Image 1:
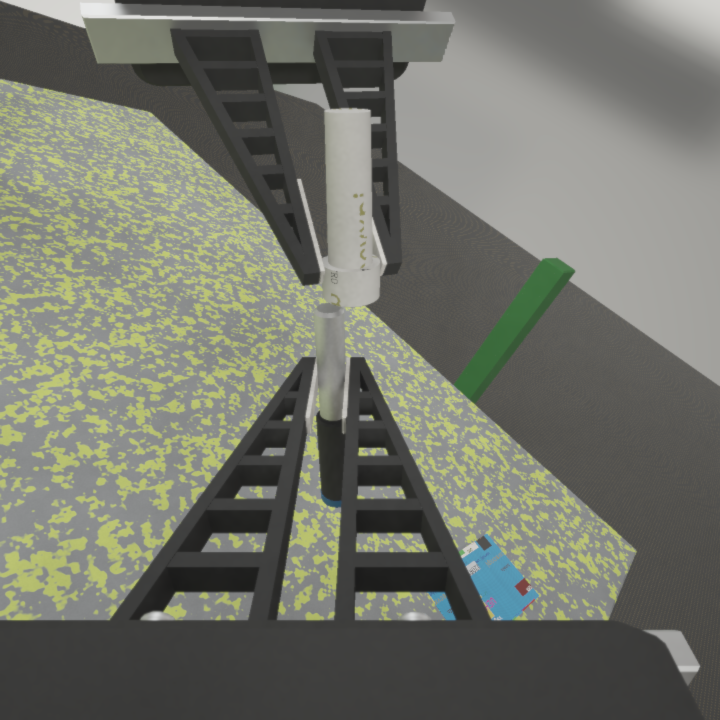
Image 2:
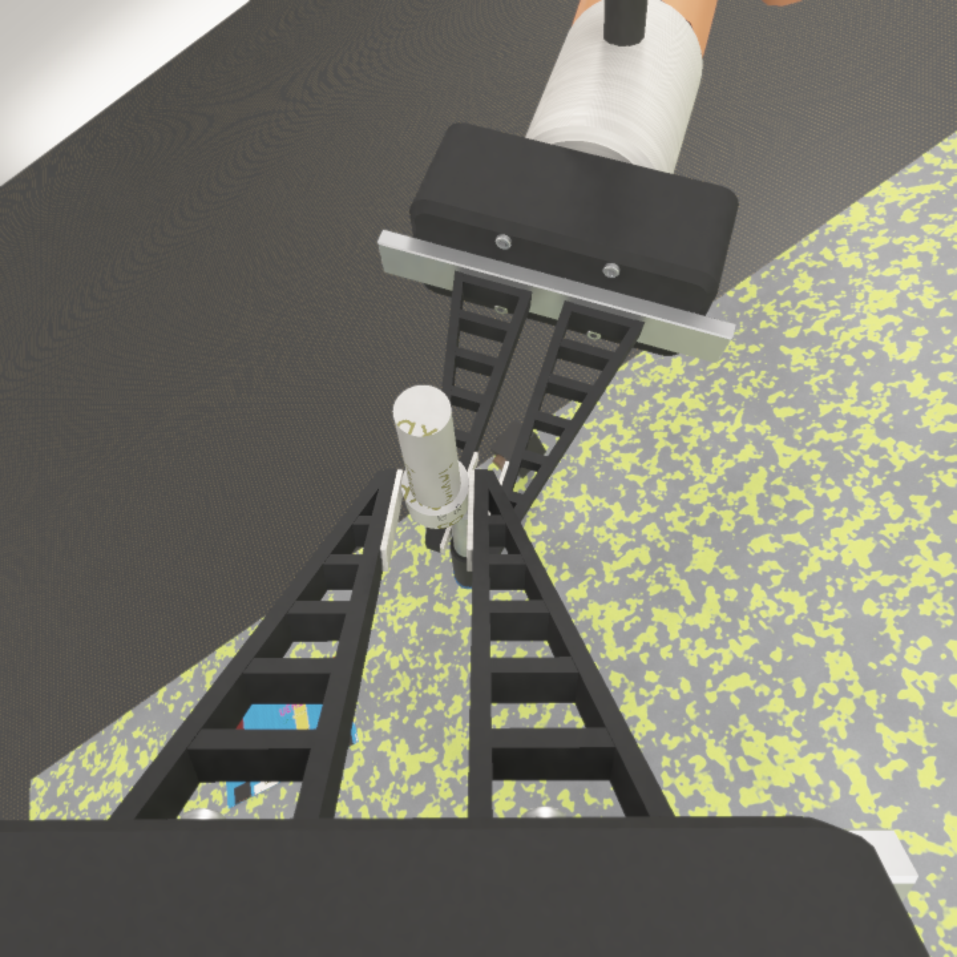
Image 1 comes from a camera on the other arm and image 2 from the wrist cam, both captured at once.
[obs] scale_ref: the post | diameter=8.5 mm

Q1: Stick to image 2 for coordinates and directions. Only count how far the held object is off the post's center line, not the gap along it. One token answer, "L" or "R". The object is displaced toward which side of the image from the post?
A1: L
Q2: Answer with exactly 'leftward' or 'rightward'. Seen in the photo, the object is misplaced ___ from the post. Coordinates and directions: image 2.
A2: leftward
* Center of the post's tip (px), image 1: (328, 307)
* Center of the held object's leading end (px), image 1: (351, 295)
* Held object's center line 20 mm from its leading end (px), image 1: (349, 223)
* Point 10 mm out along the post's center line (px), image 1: (327, 273)
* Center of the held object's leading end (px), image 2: (438, 498)
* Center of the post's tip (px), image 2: (465, 502)
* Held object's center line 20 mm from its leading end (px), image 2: (432, 466)
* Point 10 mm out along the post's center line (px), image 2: (464, 487)
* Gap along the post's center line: 2.8 mm
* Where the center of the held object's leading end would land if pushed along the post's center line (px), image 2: (438, 502)
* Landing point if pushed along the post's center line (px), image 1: (351, 304)
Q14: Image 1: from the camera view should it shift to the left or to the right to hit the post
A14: to the left
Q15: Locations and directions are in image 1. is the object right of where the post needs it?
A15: yes
